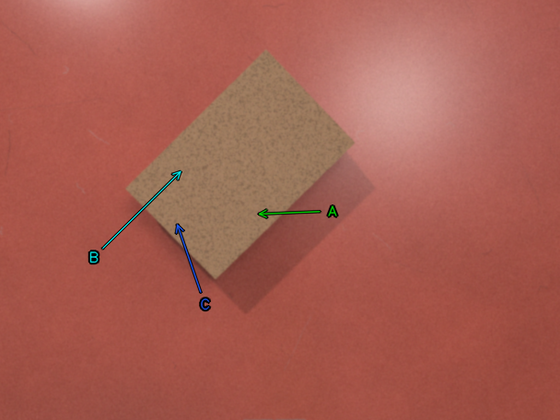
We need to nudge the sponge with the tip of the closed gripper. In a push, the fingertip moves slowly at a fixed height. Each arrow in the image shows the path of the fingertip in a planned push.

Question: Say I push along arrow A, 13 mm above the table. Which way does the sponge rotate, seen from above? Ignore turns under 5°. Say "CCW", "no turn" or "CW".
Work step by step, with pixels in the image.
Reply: The push goes from (319, 211) to (259, 214).
In the image, it goes mostly left.
The center of mass is at (241, 168).
The push's line passes below the center of mass.
Pushing left, below the center of mass, turns it clockwise.
Answer: CW
